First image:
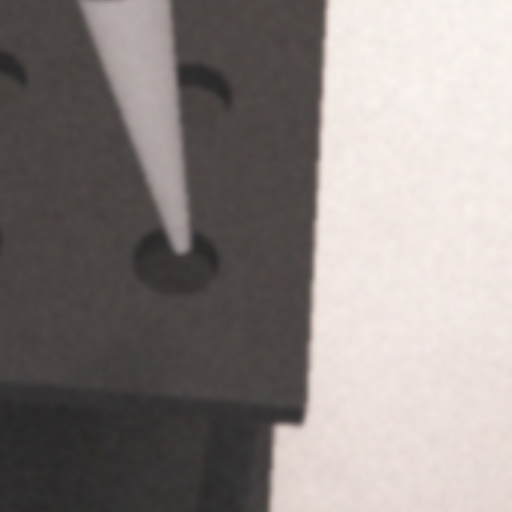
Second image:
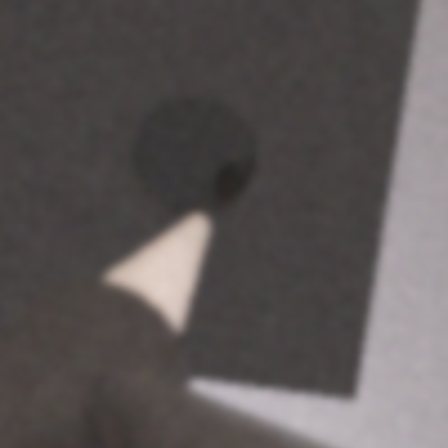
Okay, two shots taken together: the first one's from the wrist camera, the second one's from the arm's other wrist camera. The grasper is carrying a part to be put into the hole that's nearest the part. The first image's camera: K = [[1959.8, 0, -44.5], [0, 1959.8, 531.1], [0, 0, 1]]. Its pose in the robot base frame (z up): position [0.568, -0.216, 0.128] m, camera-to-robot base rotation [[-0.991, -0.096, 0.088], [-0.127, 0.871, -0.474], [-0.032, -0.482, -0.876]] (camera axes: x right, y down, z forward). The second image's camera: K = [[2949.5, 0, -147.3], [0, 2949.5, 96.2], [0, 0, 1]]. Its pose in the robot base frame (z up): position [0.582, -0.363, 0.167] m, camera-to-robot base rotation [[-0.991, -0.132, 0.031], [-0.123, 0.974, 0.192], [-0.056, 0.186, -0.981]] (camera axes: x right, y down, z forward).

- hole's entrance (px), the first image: [175, 261]
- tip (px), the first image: [181, 246]
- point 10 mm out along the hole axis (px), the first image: [183, 192]
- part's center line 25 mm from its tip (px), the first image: [136, 50]
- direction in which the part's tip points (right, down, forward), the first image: [0.24, 0.48, 0.84]
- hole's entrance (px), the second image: [193, 155]
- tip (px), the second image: [197, 226]
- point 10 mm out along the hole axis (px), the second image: [203, 189]
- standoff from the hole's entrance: 6.4 mm
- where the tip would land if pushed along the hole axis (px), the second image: [191, 203]
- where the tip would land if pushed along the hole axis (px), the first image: [176, 289]
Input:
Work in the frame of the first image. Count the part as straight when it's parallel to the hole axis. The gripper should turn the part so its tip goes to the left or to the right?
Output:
So the tip goes to the left.
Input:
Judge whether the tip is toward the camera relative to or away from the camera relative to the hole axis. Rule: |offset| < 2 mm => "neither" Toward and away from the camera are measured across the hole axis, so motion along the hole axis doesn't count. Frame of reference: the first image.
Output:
toward
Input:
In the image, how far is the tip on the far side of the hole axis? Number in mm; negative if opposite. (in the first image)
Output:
-3.1
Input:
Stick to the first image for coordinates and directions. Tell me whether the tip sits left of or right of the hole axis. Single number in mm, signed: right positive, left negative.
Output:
0.4
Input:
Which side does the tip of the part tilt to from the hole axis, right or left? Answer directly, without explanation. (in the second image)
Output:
right
